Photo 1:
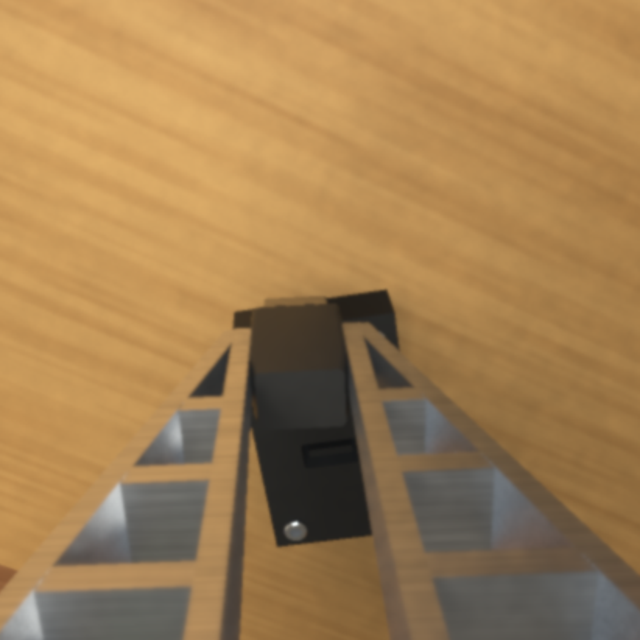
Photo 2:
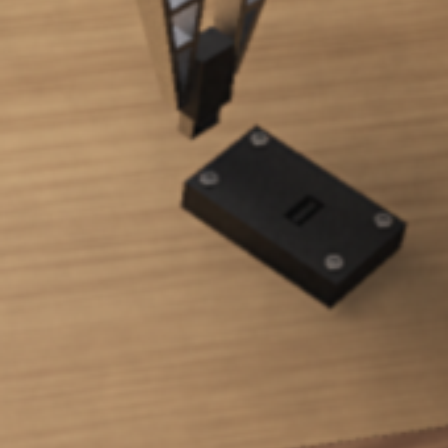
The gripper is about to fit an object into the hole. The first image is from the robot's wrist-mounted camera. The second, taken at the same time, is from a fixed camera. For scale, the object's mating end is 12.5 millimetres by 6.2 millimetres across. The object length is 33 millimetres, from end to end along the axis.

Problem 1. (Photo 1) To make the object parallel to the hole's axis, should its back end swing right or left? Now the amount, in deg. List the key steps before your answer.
Tip at (295, 310)
30 mm back along its center line: (300, 390)
If it were straight, that would be at (301, 398)
The difference has a component of 0.1 px left
At about 6.22 px/mm, that's 0.1 / 6.22 = 0.0 mm
Its back end leans asin(0.0 / 30) = 0° that way
=> 0°
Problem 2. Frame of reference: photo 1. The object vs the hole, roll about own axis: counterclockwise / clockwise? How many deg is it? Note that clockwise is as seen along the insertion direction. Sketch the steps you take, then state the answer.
Across its tip, its midline runs from (264, 312) to (326, 309)
Matched to the hole, that would run from (264, 315) to (326, 306)
So it's rolled about 6° clockwise
=> Clockwise, 6°
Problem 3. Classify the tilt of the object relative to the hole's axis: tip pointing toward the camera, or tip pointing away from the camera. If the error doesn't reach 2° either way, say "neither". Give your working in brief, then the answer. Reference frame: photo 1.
If it were straight, the object would be seen about 28° from end-on
It's seen about 25° from end-on
Its back end leans 28 - 25 = 3° toward the camera, so its tip points away from the camera
=> Away
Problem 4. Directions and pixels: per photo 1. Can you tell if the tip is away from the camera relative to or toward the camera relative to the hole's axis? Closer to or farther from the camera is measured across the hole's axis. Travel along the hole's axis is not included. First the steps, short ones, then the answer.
Photo 1: tip at (295, 310), hole at (331, 453)
Photo 2: tip at (198, 127), hole at (304, 210)
Let g be the gap along the axis, d the offset away from photo 1's camera, and s the offset to the right in photo 1
s ≈ -4.7 mm
In photo 1 it looks -27.7 mm out along the axis: 0.63 g + 0.78 d + 0.02 s = -27.7
In photo 2 it looks 18.5 mm out along the axis: 0.7 g - 0.39 d + 0.59 s = 18.5
Solving: g = 7.4 mm, d = -41.3 mm
=> Toward
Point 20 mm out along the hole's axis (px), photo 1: (338, 518)
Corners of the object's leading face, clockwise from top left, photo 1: (263, 298), (326, 294), (327, 323), (265, 326)
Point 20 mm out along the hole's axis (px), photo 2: (314, 163)
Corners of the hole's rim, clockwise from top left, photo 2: (281, 215), (308, 193), (326, 205), (299, 227)
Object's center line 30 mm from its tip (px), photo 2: (206, 51)
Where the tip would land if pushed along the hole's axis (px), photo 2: (196, 144)
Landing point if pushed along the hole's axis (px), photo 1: (294, 294)
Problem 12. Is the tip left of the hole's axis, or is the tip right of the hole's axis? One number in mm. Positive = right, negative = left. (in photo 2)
-36.5
